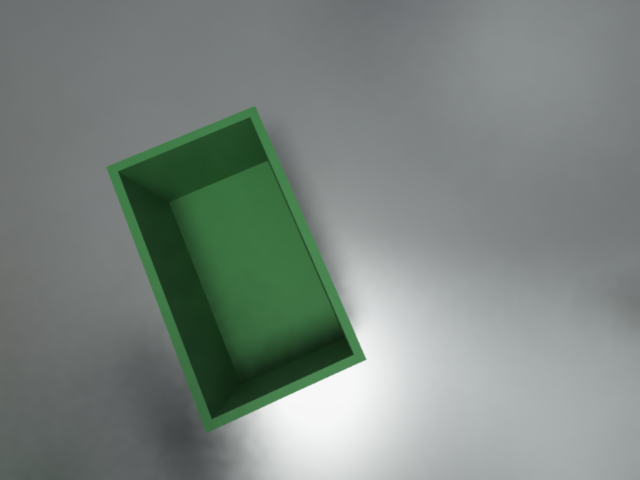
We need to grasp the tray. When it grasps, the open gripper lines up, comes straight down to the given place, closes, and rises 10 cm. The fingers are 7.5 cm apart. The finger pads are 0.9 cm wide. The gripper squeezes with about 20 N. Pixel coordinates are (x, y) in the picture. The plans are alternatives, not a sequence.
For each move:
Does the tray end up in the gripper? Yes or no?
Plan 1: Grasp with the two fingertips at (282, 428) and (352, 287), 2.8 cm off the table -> No
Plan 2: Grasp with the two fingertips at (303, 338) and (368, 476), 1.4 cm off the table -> Yes
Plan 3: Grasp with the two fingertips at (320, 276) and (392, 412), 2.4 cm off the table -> No
